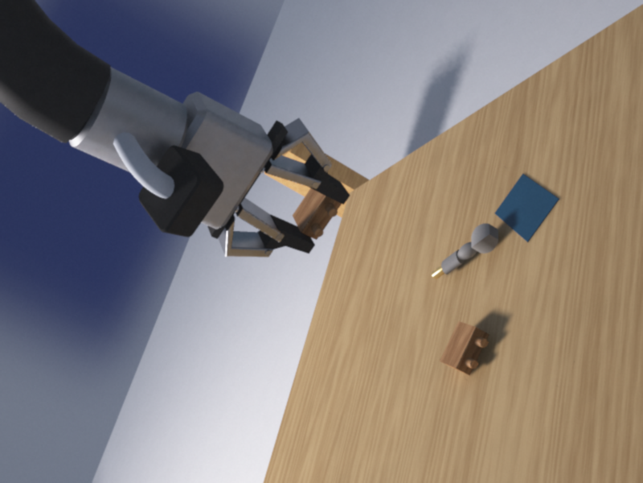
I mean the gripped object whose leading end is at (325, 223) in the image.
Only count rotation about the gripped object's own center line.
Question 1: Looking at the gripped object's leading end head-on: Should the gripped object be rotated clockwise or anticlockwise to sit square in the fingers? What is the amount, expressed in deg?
0 degrees

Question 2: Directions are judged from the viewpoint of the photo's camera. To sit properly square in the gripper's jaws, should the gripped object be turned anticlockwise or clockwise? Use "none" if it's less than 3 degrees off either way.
none
